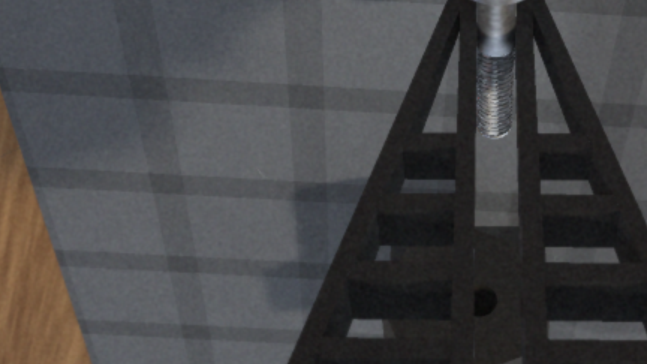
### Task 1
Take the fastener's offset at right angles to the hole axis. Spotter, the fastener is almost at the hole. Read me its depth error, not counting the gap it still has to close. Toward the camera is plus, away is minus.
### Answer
+2.8 mm
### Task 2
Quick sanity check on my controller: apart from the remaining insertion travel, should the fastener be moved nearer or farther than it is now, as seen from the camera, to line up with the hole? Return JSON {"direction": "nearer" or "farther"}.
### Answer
{"direction": "farther"}
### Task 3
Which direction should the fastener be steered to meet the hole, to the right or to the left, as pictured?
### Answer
It should be steered to the left.
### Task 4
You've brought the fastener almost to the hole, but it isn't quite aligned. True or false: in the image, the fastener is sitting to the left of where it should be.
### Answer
False
